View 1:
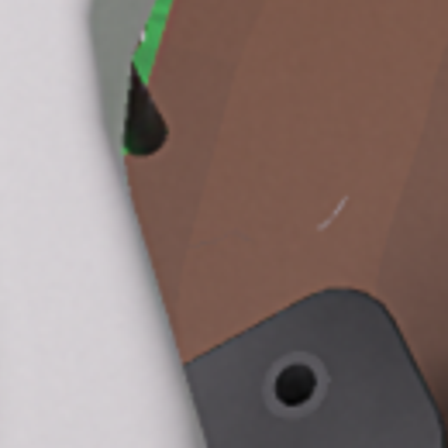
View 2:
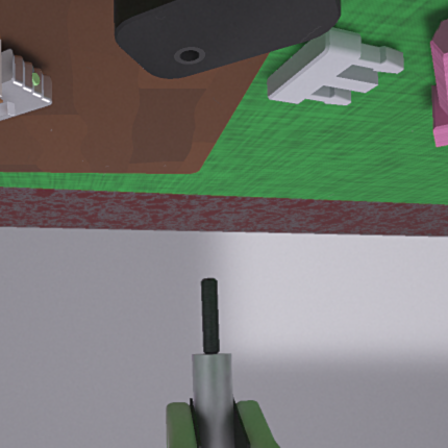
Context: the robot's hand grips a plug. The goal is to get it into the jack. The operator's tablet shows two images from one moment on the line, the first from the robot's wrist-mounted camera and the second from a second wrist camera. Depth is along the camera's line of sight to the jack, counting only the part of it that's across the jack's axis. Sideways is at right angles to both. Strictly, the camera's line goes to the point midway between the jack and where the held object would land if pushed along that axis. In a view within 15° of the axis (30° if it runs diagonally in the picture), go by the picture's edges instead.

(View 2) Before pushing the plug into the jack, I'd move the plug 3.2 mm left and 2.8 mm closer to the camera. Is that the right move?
Yes. It's already straight, so go ahead.
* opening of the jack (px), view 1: [295, 385]
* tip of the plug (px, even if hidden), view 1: [147, 139]
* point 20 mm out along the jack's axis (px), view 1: [258, 312]
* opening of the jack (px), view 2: [189, 55]
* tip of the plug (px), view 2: [208, 278]
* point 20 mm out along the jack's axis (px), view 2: [191, 140]
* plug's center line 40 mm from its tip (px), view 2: [214, 447]
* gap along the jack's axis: 52.3 mm
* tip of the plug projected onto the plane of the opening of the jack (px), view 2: [203, 61]
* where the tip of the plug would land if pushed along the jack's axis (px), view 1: [267, 363]
